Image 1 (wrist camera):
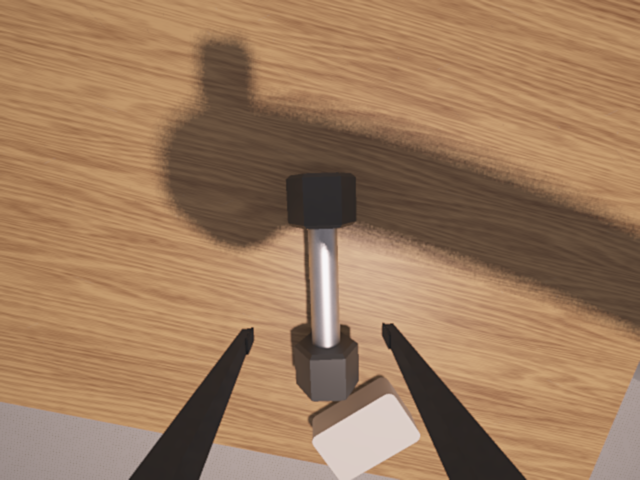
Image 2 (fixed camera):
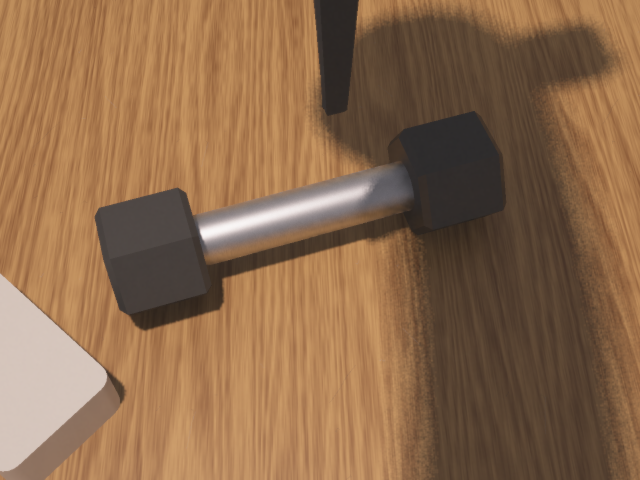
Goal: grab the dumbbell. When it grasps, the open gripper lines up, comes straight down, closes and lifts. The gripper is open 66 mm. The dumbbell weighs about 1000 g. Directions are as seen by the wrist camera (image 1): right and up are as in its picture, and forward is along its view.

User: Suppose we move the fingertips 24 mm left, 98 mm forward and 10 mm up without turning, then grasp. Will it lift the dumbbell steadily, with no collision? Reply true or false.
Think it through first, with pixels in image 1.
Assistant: Open fingertips: (249, 285) and (329, 283)
Their height above the table: 24 mm
Way in: a finger hits the dumbbell at (330, 291).
Answer: false
